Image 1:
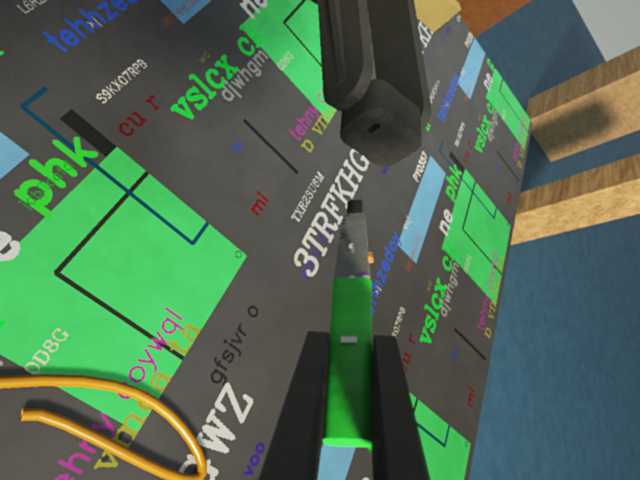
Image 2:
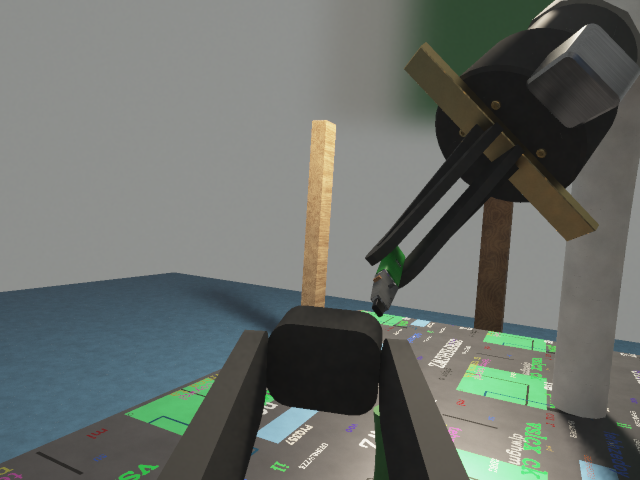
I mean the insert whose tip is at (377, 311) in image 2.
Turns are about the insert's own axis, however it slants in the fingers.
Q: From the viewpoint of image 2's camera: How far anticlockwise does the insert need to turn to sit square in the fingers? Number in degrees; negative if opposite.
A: +9
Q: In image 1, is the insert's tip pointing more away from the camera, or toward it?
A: Away
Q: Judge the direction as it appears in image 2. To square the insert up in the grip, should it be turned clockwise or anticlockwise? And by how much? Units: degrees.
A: Anticlockwise, 9 degrees
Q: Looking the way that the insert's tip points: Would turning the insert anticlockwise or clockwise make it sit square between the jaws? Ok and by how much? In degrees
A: Clockwise, 9 degrees
